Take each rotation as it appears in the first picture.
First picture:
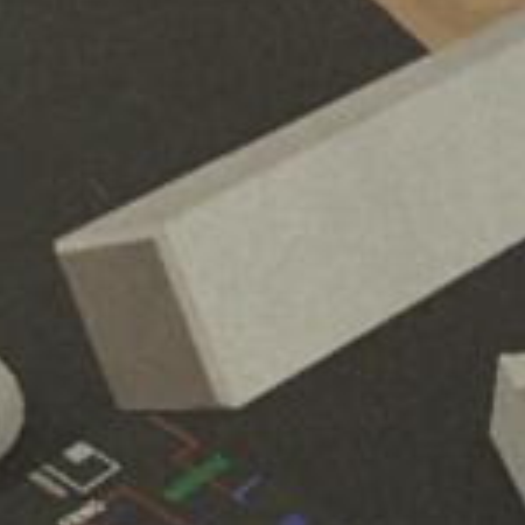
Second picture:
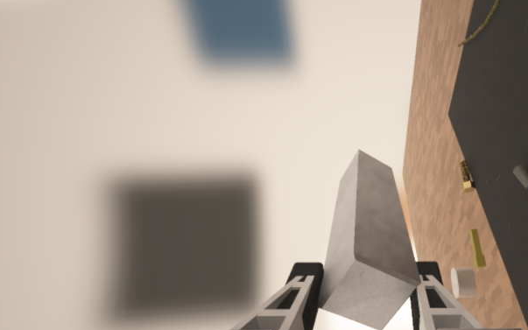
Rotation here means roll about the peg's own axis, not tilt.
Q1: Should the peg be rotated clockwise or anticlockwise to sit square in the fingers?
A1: clockwise
